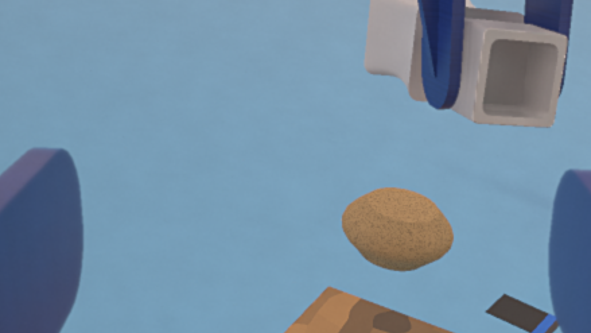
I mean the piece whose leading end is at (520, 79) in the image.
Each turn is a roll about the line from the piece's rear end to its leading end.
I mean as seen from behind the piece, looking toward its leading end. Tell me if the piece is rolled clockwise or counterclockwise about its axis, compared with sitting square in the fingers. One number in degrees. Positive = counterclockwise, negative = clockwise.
5

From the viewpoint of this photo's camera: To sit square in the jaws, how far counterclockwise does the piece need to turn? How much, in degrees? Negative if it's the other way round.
5

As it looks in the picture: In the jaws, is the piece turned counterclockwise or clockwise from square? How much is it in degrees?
Clockwise, 5°

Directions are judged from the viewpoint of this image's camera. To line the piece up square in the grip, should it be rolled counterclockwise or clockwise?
Counterclockwise
